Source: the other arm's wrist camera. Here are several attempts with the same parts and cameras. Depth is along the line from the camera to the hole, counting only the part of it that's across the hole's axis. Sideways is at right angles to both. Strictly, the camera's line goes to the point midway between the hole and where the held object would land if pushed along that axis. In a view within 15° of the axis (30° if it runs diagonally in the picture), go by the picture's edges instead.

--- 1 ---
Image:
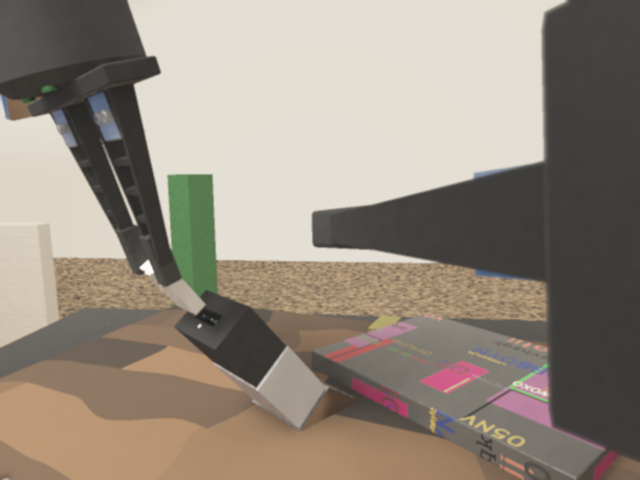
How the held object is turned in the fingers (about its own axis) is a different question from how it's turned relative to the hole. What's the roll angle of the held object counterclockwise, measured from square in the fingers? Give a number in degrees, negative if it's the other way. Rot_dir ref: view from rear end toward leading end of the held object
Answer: 0
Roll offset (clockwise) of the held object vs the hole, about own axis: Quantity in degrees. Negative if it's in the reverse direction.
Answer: 0
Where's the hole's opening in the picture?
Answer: [208, 316]
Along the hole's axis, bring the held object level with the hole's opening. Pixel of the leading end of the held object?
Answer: [205, 319]
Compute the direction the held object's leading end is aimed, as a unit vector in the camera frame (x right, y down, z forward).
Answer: [0.45, 0.72, 0.53]

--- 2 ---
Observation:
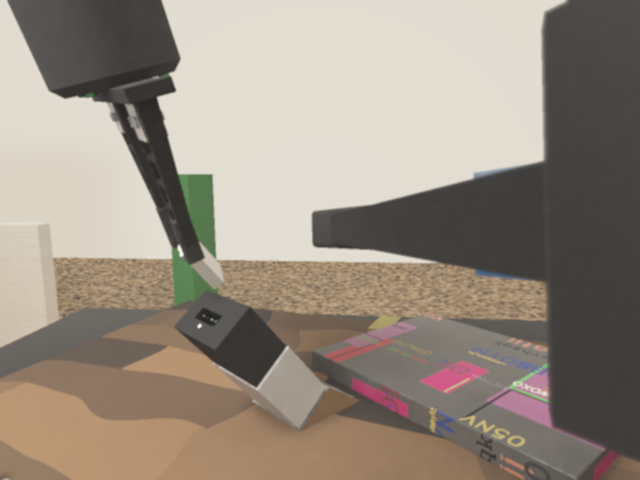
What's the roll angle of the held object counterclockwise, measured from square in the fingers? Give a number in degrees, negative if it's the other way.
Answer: -18
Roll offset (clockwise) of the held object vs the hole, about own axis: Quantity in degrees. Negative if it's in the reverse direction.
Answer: 31
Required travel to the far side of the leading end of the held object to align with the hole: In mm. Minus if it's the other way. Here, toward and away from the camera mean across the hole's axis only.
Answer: -24
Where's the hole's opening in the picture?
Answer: [208, 316]
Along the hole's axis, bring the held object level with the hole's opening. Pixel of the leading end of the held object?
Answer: [218, 277]
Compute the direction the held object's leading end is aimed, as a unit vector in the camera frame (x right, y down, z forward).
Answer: [0.47, 0.68, 0.56]
